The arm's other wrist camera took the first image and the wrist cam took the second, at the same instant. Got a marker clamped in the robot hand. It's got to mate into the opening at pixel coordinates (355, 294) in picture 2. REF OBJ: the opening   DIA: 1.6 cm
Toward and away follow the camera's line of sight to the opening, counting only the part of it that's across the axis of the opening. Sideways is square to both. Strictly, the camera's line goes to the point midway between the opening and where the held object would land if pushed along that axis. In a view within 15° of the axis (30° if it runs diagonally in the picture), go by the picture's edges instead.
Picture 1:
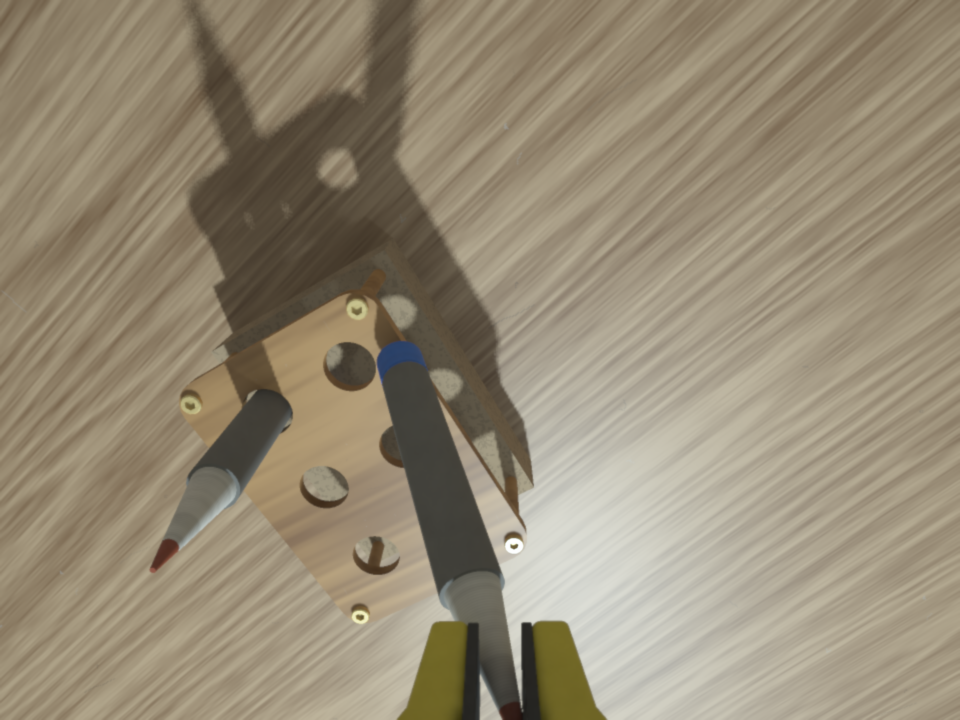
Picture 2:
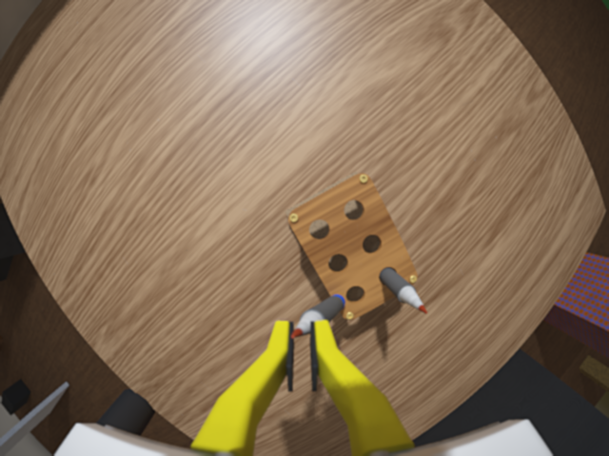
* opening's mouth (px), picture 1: [349, 367]
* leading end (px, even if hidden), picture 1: [398, 358]
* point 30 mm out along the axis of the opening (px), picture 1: [326, 410]
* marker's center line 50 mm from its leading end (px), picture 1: [437, 480]
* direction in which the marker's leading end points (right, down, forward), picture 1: [-0.27, -0.57, 0.77]
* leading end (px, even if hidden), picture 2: [337, 302]
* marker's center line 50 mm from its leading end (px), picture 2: [324, 312]
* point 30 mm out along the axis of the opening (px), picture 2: [363, 309]
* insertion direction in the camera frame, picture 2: [0.02, -0.10, 1.00]
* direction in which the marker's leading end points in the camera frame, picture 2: [0.31, 0.16, 0.94]
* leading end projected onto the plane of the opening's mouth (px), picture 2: [336, 300]
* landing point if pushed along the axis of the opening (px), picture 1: [400, 353]
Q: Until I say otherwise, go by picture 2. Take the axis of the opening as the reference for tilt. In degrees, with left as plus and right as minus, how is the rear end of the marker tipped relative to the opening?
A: +9.0°
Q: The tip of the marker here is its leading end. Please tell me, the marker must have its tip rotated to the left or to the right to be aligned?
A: To the left.
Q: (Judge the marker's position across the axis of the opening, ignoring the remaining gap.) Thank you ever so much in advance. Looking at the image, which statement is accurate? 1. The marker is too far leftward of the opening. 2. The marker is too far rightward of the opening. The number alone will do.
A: 1
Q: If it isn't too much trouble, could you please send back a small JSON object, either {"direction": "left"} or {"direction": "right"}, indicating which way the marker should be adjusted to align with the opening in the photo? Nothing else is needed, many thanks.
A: {"direction": "right"}
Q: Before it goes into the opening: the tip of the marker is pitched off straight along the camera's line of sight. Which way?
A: Away from the lens
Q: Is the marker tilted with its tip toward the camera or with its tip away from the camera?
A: It's tilted 20.7° with its tip away from the camera.
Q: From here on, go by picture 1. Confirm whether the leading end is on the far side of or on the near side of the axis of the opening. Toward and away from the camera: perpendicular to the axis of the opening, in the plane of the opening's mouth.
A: near side
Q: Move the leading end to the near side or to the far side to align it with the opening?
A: far side
